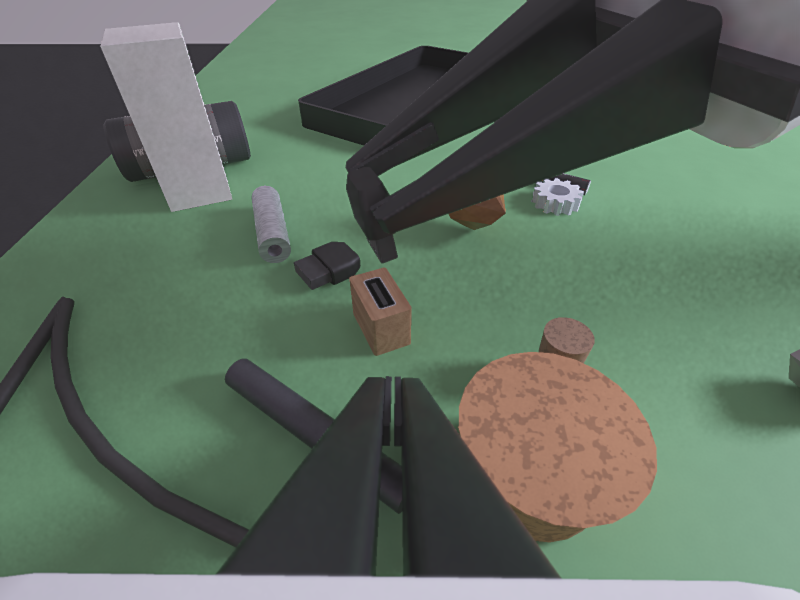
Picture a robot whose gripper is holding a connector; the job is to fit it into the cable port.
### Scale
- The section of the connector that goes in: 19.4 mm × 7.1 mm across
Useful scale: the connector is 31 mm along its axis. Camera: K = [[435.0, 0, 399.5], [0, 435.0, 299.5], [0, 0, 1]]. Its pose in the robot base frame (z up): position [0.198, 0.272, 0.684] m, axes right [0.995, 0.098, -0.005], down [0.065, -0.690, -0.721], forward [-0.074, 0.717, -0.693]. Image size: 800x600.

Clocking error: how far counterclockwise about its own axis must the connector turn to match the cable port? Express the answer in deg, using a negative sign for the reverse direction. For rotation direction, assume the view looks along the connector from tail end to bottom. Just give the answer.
2.9
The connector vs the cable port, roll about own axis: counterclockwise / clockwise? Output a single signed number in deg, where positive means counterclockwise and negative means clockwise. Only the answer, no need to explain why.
-2.9
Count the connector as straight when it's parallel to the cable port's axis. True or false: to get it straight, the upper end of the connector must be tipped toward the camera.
True
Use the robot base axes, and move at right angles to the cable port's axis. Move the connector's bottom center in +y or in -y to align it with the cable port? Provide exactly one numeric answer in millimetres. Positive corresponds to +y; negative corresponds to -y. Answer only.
4.1
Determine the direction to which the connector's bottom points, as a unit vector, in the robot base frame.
[0.18, -0.03, -0.98]
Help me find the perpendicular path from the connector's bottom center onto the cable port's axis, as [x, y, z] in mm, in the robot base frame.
[-2.8, 4.1, 0.0]
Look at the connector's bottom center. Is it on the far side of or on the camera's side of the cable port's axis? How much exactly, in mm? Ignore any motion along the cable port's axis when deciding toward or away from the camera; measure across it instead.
4.5 mm to the camera's side
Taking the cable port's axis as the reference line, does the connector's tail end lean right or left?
left
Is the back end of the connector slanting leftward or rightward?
It slants leftward.
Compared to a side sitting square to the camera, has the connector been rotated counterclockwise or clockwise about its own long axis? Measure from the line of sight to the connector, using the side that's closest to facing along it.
counterclockwise
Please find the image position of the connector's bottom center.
(382, 249)
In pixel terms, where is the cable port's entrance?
(379, 292)
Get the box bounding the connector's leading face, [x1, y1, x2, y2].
[366, 234, 398, 264]
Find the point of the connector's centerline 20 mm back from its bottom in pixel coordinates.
(370, 204)
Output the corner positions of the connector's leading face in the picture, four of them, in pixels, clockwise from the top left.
(366, 240), (382, 234), (398, 258), (381, 264)
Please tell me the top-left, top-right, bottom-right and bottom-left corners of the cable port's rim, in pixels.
(363, 281), (379, 277), (395, 304), (379, 309)
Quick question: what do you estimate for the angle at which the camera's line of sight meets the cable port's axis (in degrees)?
47.2
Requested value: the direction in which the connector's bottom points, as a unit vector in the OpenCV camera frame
[0.18, 0.74, 0.65]
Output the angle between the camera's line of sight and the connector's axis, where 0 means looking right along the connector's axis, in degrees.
56.6
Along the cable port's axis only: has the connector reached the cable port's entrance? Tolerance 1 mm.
no
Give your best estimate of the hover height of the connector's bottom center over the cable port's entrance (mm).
27.6
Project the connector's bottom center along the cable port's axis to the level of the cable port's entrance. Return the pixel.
(384, 299)
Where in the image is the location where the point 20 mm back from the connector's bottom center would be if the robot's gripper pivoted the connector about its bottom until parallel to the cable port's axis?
(380, 205)
